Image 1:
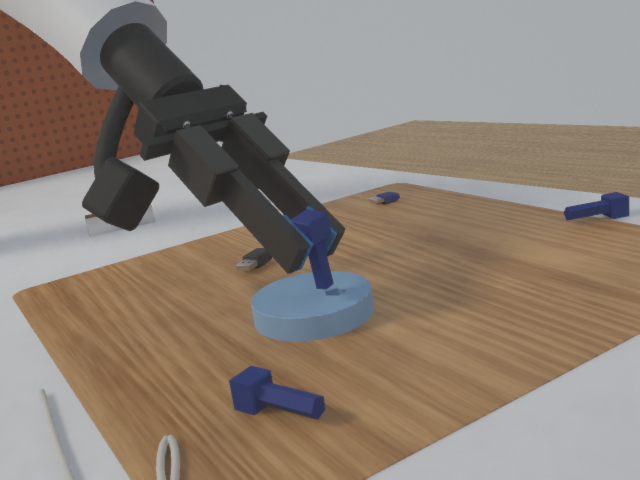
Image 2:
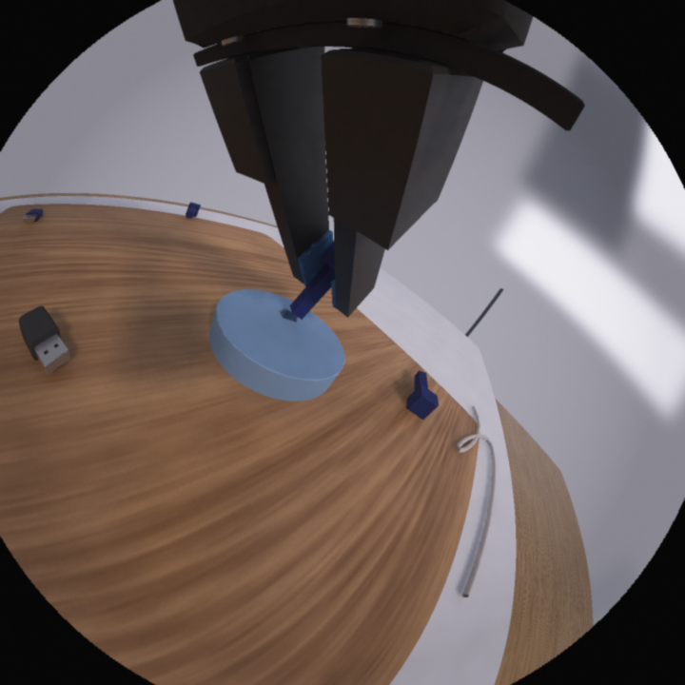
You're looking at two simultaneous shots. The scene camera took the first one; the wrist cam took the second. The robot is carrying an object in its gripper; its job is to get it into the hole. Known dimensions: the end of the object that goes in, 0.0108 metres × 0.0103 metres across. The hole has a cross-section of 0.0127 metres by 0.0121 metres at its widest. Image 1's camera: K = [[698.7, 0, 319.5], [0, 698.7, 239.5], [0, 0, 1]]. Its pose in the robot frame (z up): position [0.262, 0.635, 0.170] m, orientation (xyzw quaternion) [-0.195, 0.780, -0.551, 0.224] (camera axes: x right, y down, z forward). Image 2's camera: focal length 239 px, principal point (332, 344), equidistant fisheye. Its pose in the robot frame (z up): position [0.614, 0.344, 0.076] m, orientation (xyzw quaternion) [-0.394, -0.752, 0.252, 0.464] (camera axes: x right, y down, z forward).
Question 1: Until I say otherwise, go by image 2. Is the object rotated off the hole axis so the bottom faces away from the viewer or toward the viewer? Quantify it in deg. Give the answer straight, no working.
1° away
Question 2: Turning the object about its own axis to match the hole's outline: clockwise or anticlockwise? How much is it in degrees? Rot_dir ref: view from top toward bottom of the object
11° anticlockwise
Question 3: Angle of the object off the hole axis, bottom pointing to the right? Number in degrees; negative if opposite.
-11
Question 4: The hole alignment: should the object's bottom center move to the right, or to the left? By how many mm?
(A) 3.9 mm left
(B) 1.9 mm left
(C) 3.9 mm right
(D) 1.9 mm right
A
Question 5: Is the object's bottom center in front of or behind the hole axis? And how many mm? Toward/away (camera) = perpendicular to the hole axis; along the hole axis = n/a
4.5 mm in front
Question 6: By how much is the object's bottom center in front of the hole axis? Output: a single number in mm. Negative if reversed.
+4.5
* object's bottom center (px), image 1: (324, 284)
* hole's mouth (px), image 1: (334, 291)
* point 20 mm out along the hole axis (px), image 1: (330, 260)
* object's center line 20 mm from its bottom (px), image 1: (317, 256)
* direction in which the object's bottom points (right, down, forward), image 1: [0.21, 0.87, 0.45]
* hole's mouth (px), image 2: (288, 314)
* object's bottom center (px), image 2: (297, 312)
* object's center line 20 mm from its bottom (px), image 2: (320, 286)
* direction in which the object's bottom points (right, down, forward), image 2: [-0.66, 0.63, 0.41]
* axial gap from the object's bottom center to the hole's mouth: 5.9 mm
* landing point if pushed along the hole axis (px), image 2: (292, 320)
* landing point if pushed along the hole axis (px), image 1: (325, 294)
